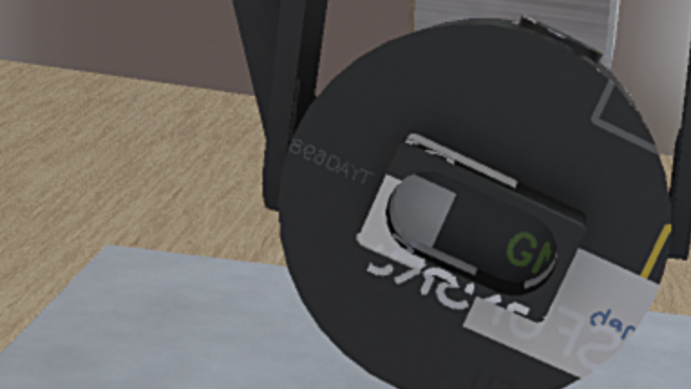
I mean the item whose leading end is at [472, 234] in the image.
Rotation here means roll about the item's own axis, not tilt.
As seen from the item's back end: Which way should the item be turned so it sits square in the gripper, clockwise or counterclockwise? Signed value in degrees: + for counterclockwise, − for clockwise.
-19
